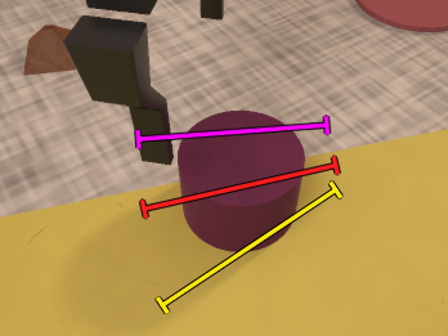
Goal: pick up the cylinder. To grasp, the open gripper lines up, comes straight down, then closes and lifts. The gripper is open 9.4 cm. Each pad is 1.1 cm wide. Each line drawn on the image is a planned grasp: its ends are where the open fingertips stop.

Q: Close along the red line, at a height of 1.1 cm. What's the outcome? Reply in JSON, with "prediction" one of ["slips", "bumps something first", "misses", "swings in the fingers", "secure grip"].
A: {"prediction": "secure grip"}
